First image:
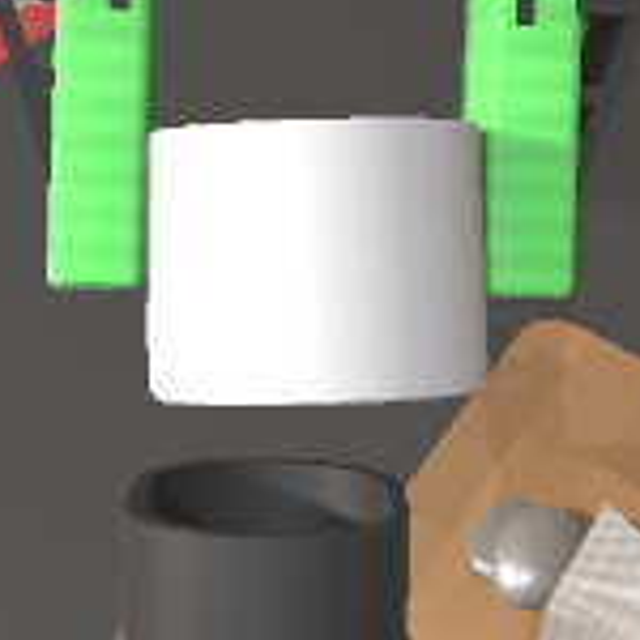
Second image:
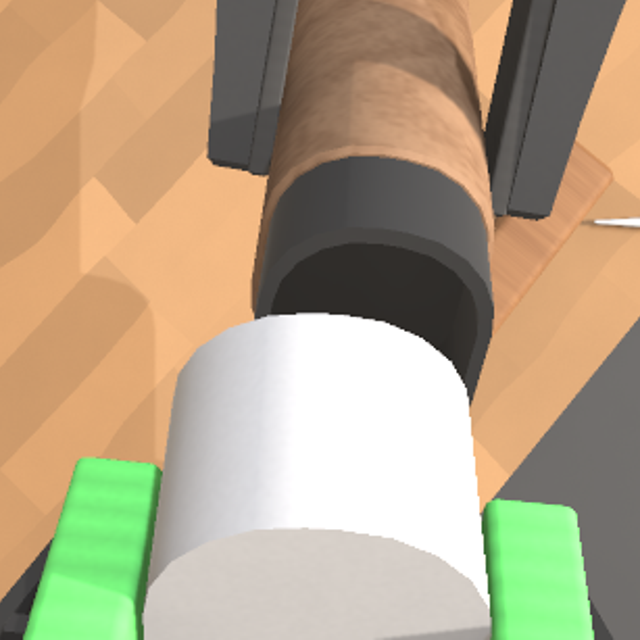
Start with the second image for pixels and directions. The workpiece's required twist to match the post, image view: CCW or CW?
CW
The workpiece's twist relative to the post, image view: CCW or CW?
CCW
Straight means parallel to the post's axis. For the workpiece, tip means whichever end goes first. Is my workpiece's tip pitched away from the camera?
No.
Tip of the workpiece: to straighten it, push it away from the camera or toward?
Away
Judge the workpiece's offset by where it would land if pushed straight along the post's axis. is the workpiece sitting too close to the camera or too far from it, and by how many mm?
too far from the camera, 4.4 mm
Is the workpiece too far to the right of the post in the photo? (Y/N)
N
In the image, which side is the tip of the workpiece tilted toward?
Left
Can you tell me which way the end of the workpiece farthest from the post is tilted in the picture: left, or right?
Right
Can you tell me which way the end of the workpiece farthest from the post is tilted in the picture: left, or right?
Right
